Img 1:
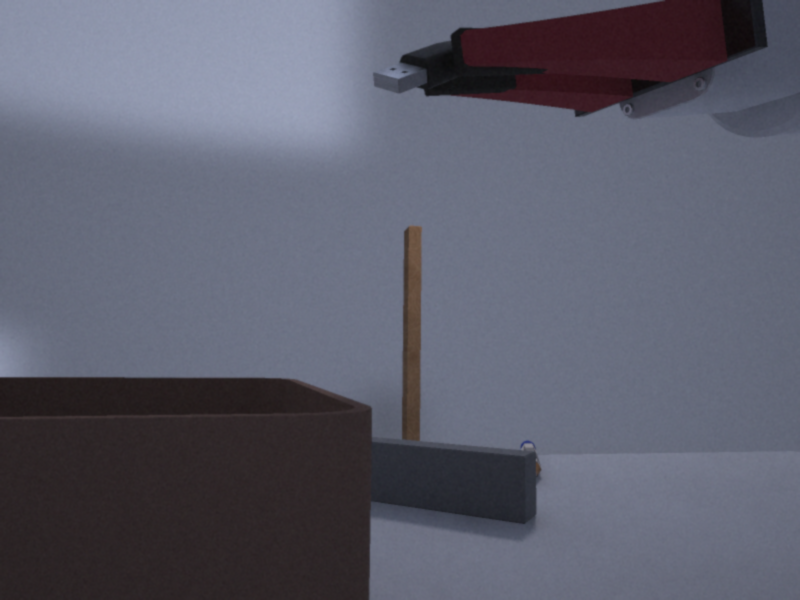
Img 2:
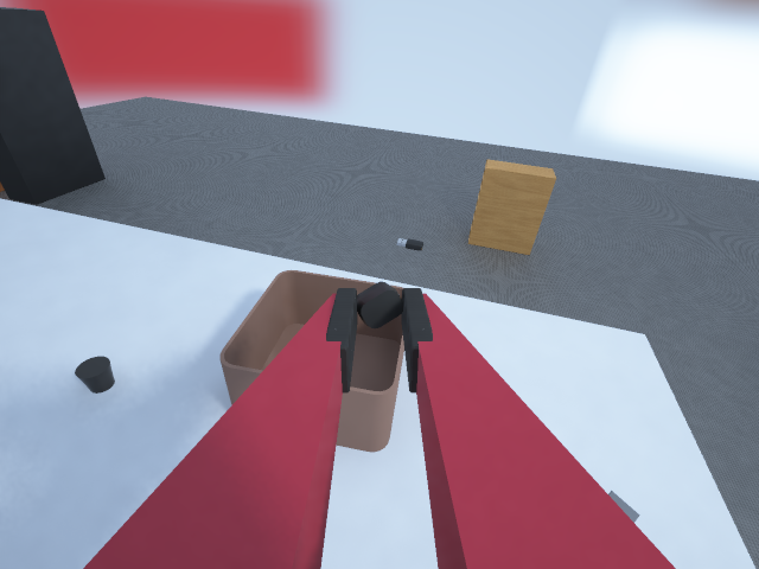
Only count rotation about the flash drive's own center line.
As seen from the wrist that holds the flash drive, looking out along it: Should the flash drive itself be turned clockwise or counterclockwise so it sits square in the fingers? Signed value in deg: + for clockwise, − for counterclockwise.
30.7
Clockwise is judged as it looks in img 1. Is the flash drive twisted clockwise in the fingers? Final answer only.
Yes
